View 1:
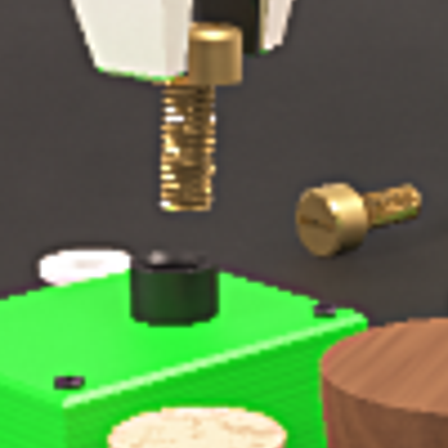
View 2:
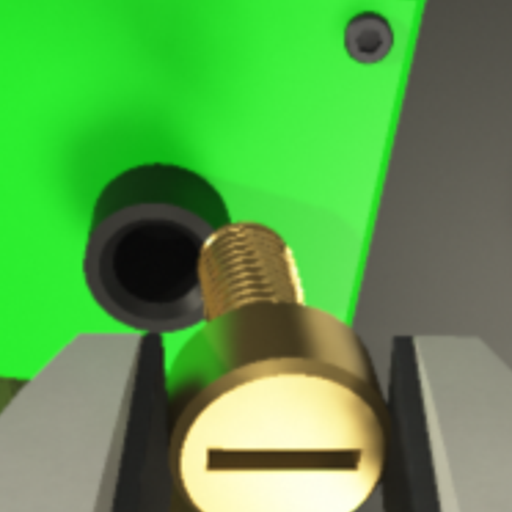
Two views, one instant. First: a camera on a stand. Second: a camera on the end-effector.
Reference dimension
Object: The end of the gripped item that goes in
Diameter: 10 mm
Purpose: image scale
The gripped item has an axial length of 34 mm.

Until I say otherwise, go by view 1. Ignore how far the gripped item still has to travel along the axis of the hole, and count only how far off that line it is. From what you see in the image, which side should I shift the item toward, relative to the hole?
The left
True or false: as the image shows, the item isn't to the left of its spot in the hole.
True
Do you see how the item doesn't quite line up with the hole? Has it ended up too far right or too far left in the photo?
It's ended up too far right.
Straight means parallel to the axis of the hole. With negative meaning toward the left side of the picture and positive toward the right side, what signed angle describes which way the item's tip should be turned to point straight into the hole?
+4°
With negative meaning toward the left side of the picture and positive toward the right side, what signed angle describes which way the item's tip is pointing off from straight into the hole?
-4°
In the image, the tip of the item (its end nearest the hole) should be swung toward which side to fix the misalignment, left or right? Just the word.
right
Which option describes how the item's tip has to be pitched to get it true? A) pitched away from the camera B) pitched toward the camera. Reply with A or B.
A
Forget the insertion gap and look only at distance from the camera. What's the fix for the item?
Move it toward the camera.
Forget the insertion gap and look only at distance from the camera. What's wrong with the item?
Too far from the camera.
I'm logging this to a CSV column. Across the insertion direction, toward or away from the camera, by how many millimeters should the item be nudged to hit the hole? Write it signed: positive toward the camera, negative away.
11
